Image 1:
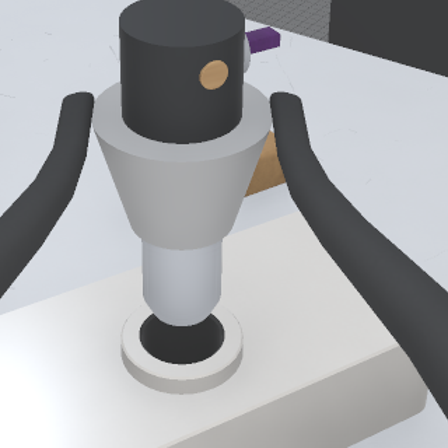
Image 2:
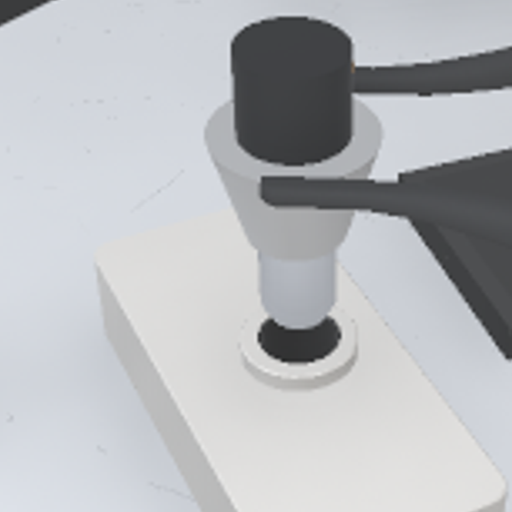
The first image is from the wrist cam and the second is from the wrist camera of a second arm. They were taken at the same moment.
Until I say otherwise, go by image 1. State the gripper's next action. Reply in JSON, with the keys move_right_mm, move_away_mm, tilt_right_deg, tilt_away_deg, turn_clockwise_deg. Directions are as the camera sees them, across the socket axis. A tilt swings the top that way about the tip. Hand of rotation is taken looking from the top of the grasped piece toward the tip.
{"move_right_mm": 0.0, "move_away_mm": 0.0, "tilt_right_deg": 0, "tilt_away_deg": 0, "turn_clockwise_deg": 0}
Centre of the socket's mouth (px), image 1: (181, 333)
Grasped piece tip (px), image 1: (181, 305)
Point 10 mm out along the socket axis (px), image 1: (181, 295)
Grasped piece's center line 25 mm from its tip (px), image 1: (181, 202)
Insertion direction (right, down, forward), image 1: [0.00, 0.88, 0.47]
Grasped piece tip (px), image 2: (298, 309)
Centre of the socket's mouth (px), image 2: (299, 335)
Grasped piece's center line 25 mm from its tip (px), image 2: (296, 215)
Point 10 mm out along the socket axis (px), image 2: (298, 300)
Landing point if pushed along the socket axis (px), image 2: (299, 335)
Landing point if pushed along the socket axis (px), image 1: (181, 333)
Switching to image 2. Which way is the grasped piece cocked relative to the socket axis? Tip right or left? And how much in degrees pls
0°
